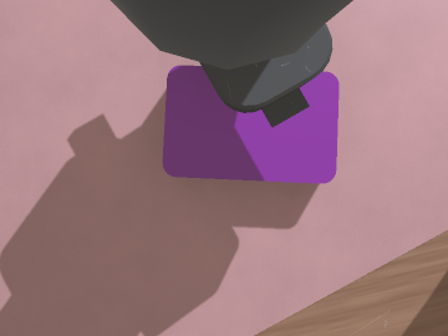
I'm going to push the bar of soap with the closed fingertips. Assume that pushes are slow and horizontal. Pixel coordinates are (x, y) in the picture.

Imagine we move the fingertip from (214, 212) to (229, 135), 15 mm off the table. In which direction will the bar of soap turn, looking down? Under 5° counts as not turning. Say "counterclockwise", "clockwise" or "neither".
clockwise
